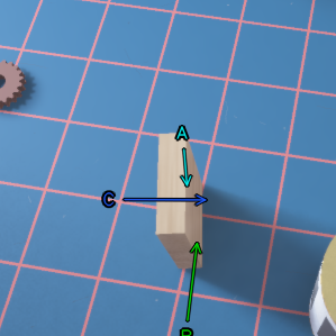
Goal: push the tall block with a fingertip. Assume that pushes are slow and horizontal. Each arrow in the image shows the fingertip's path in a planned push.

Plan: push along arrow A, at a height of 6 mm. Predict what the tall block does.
It slides along with almost no turn.
